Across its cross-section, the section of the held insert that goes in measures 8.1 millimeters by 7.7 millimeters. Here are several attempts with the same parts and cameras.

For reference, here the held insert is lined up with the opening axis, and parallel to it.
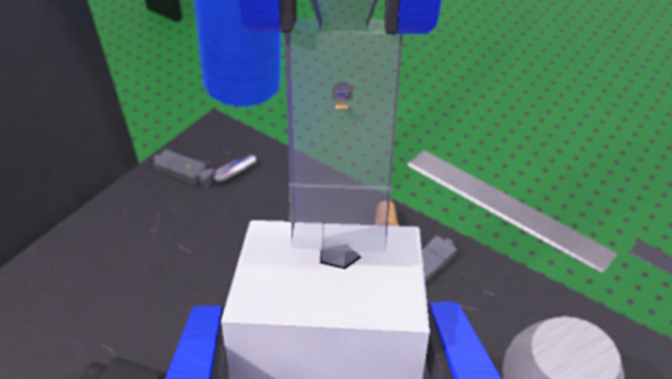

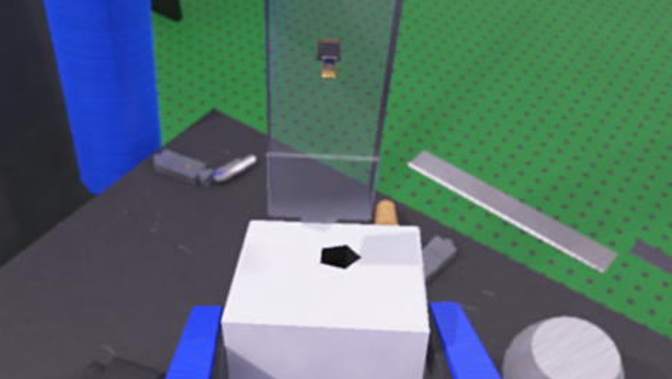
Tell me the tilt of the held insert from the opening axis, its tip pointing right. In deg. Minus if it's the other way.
-3
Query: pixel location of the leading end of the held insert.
(318, 218)
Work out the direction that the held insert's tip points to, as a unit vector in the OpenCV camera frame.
[-0.03, 0.65, 0.76]

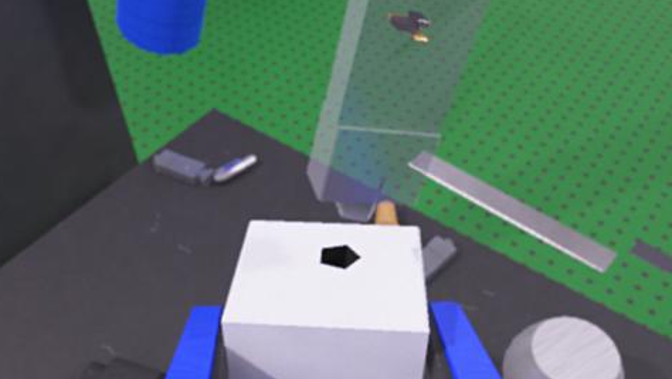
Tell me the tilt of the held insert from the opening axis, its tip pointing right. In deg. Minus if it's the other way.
-12
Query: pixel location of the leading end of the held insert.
(354, 210)
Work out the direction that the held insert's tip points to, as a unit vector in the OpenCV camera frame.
[-0.20, 0.76, 0.62]

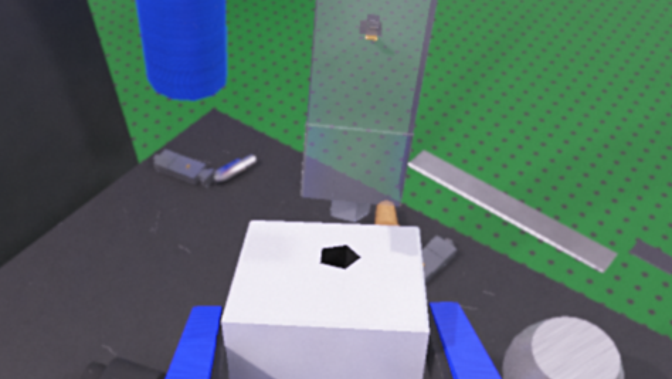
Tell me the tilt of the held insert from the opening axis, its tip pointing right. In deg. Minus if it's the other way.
-5
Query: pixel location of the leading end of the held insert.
(348, 211)
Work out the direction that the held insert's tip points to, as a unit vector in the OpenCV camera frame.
[-0.07, 0.81, 0.58]

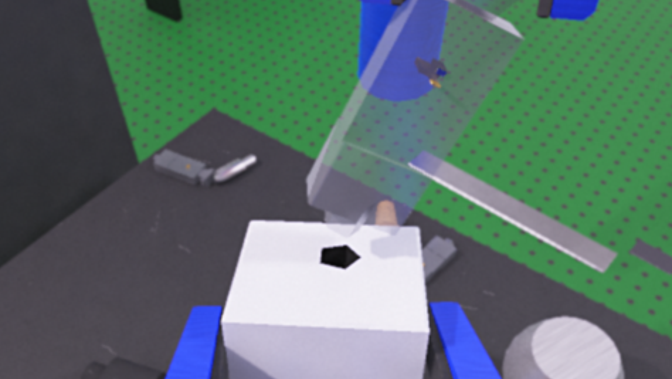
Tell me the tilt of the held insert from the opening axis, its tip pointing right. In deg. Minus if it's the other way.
-25
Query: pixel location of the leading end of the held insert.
(339, 225)
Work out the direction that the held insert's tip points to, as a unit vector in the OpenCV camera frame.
[-0.42, 0.71, 0.56]

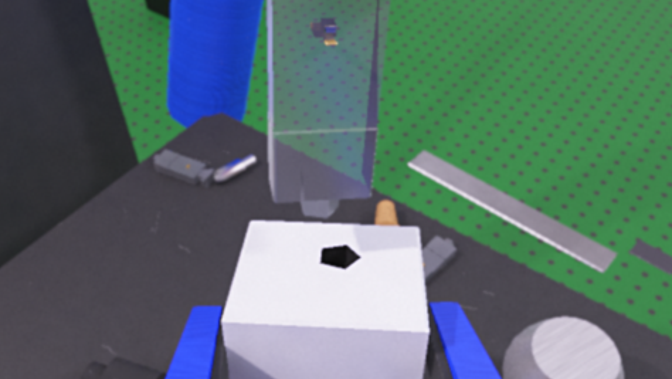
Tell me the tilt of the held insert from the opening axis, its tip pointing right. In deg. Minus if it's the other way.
-2
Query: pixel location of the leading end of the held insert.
(318, 207)
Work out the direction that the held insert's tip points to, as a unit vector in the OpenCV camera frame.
[-0.03, 0.78, 0.63]

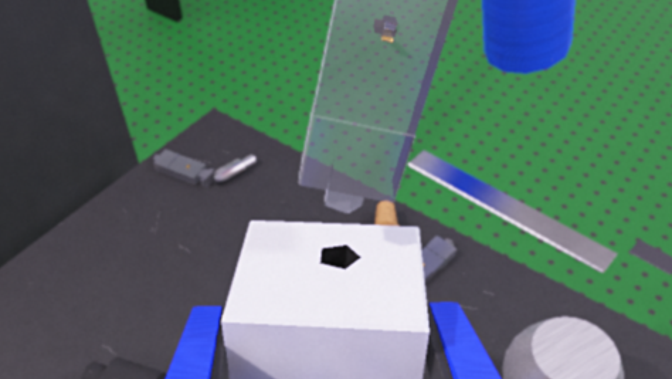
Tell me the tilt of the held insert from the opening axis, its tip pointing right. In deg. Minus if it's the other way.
-11
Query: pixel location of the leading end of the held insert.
(341, 202)
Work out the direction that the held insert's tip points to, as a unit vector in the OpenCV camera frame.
[-0.19, 0.77, 0.61]

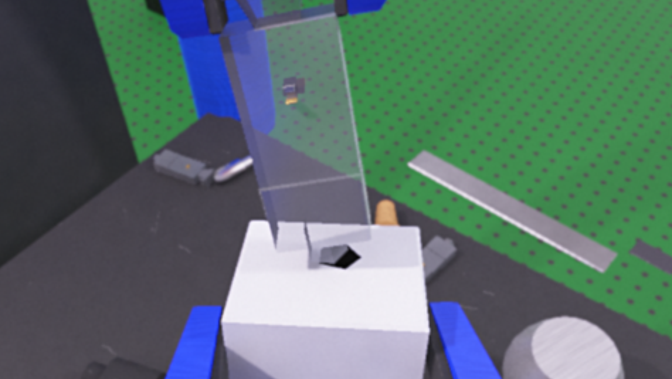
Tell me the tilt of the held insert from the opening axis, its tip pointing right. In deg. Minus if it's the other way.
10
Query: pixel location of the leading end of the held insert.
(327, 253)
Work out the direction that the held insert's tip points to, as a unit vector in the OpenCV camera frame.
[0.19, 0.79, 0.58]
